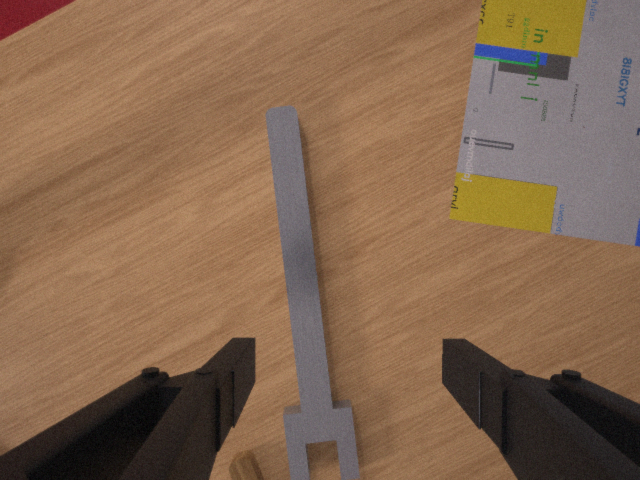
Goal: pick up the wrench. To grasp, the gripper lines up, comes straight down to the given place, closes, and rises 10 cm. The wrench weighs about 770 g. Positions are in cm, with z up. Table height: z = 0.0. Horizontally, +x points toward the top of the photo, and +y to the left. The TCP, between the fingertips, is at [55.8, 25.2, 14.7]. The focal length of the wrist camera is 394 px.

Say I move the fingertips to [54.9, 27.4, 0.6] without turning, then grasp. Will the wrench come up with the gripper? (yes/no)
yes
